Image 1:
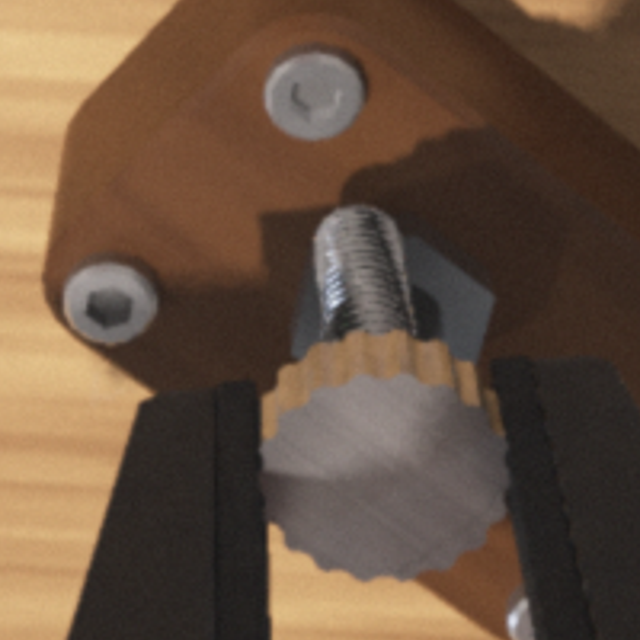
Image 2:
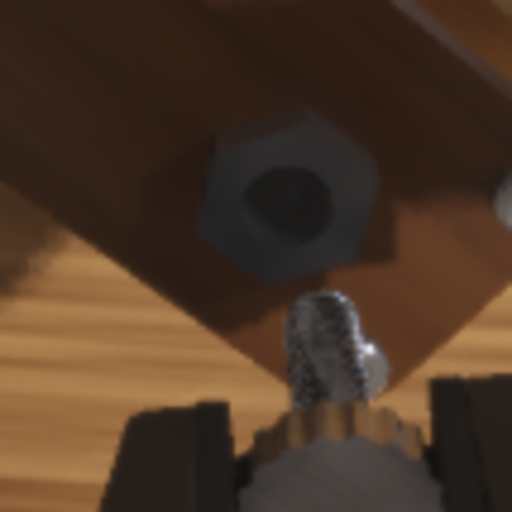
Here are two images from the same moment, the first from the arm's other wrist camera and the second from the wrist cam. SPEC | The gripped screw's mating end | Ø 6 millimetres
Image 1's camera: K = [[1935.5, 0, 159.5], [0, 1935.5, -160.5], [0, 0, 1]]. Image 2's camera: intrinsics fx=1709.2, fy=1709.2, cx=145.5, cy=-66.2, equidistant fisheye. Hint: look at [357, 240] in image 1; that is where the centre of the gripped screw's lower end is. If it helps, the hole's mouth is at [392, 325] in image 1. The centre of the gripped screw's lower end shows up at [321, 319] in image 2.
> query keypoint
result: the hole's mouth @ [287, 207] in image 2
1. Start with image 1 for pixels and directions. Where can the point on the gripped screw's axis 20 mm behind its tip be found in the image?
[378, 430]
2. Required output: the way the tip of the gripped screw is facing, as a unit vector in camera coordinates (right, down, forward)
[0.04, -0.36, 0.93]
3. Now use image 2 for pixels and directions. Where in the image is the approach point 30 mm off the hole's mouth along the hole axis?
[304, 444]
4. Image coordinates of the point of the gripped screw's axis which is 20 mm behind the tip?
[336, 478]
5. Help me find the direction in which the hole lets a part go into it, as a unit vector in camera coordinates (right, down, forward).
[0.04, -0.36, 0.93]
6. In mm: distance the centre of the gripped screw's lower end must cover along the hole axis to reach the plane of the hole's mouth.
2.8 mm
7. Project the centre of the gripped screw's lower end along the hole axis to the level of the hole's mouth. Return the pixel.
[319, 300]
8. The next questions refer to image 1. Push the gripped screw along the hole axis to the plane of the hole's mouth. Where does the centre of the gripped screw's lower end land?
[355, 218]
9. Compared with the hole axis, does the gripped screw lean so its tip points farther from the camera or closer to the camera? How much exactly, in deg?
0 degrees
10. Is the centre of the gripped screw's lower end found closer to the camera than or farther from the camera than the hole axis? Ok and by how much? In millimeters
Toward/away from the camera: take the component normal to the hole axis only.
Closer, 9.0 mm
